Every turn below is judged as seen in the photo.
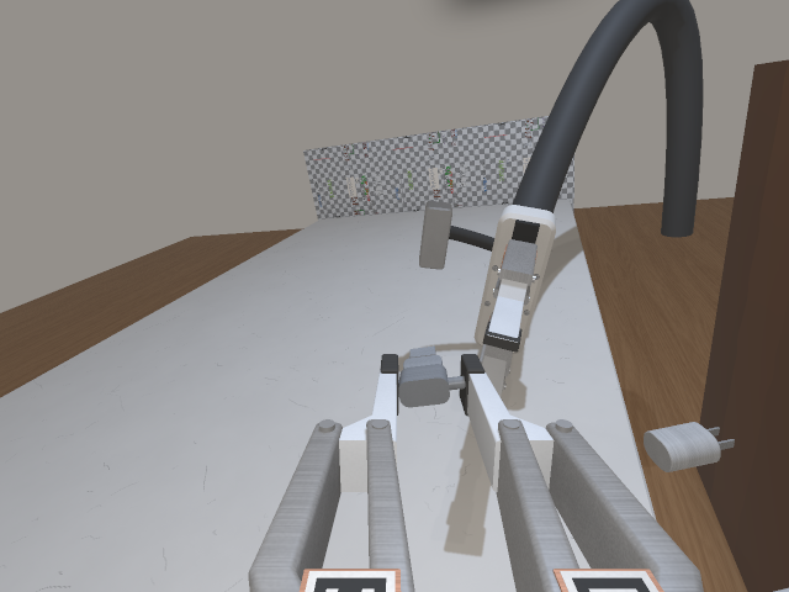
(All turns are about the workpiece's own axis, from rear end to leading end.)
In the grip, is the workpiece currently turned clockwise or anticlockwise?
anticlockwise
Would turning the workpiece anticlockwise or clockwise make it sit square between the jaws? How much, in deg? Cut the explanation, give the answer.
clockwise, 9°
